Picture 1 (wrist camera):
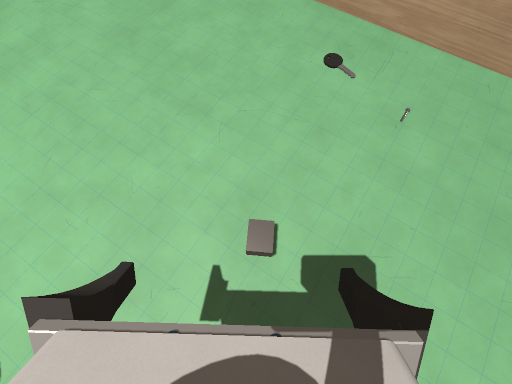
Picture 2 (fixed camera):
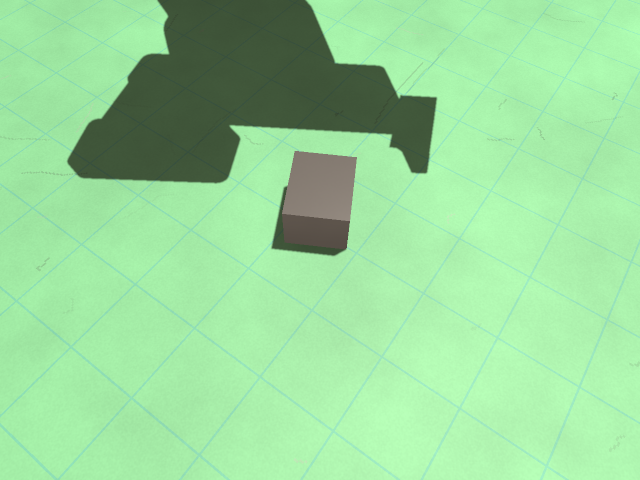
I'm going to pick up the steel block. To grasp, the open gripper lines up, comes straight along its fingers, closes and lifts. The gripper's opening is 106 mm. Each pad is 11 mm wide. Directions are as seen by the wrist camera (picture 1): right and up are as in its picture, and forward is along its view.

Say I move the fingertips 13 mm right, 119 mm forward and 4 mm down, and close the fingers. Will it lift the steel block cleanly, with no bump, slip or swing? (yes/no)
yes

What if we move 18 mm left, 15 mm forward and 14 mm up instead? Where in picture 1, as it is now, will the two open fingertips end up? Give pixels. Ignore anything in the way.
(116, 240) and (299, 245)

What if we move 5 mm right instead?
(144, 273) and (348, 279)

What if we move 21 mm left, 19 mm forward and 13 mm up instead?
(113, 242) and (293, 247)

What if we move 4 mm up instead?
(135, 265) and (339, 271)

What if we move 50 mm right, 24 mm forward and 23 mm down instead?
(235, 298) and (409, 303)

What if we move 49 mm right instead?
(229, 273) and (433, 279)

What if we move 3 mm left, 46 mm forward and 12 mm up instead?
(160, 235) and (314, 239)

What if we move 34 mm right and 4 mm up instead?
(201, 265) and (405, 271)
